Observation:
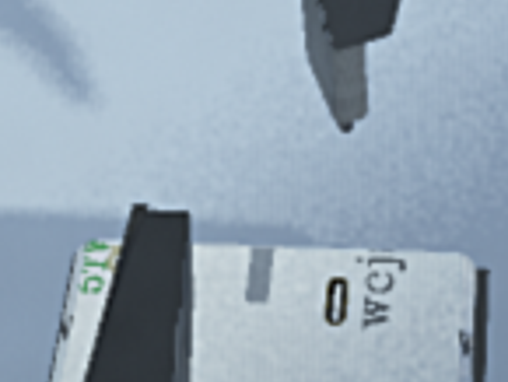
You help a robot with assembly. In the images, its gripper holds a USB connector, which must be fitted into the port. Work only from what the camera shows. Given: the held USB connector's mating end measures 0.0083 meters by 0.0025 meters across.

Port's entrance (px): (336, 300)
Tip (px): (339, 112)
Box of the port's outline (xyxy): [326, 278, 347, 323]
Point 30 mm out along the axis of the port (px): (329, 190)
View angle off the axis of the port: 33.3 degrees
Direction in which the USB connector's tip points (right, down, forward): [-0.01, 0.62, 0.78]
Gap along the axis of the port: 38.9 mm
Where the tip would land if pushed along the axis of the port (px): (347, 259)
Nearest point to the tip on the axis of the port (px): (327, 154)
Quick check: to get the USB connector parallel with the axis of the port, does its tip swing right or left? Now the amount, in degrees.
Left, 0.7 degrees
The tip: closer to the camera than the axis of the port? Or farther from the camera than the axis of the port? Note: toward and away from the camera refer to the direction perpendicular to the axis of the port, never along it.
Farther
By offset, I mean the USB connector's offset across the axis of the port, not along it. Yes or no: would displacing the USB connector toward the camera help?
Yes
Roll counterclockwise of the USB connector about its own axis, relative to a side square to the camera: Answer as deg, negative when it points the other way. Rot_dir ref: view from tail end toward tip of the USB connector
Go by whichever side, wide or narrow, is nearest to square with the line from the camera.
16.0
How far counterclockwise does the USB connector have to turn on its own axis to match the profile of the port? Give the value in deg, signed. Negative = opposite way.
-23.9
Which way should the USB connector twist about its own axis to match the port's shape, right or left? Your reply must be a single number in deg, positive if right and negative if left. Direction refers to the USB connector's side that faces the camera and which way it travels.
-23.9
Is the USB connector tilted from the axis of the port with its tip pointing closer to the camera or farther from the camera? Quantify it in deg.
Farther, 3.1 degrees
